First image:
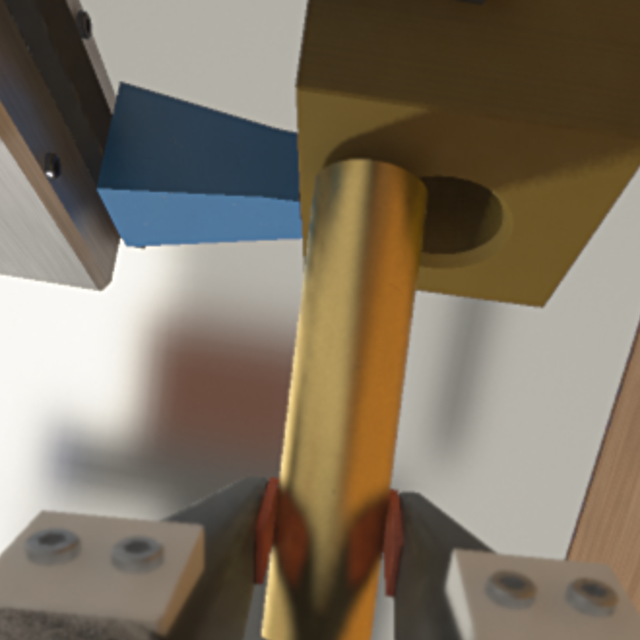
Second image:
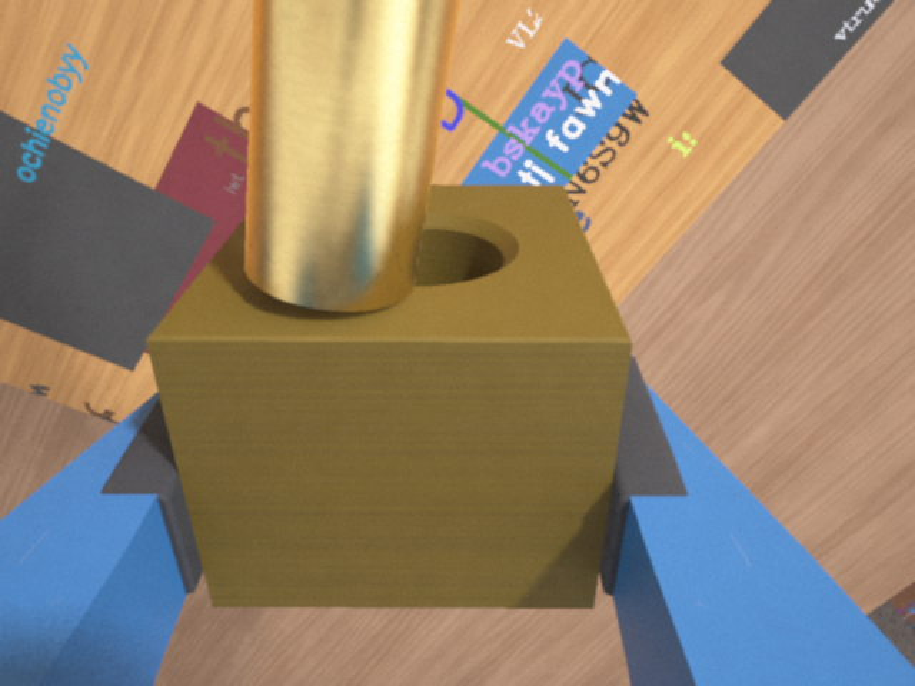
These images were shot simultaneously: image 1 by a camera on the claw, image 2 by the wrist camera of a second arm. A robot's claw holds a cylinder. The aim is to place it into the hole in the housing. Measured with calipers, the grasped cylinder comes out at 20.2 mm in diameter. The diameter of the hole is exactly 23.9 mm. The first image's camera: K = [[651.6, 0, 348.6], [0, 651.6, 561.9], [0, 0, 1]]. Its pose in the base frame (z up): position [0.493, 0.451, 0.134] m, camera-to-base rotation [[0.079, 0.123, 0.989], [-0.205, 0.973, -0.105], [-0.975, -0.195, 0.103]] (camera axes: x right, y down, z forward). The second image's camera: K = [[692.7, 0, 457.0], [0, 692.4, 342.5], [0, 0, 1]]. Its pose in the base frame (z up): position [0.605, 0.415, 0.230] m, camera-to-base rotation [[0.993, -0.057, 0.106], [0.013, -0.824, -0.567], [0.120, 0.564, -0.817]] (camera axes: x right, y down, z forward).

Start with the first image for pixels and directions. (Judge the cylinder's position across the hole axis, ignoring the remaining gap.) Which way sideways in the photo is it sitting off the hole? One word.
left
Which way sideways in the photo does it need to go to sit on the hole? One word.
right
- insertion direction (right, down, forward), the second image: [0.00, 0.87, 0.49]
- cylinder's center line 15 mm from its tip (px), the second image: (343, 148)
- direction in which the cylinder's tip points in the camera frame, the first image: [0.12, -0.99, -0.06]
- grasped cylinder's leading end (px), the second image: (331, 271)
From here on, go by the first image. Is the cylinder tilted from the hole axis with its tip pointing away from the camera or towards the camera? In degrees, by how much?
10 deg towards
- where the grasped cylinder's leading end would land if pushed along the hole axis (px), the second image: (333, 285)
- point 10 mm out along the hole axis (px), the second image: (417, 173)
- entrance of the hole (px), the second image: (419, 244)
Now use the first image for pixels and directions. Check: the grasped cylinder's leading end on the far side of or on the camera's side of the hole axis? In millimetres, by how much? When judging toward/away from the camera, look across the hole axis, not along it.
10.5 mm to the camera's side
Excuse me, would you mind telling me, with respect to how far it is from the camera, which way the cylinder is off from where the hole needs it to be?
Too near the camera
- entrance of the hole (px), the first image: (439, 227)
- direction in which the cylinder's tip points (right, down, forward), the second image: [-0.18, 0.86, 0.48]
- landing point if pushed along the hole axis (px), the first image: (372, 182)
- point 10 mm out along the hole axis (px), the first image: (433, 275)
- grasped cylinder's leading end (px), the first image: (371, 192)
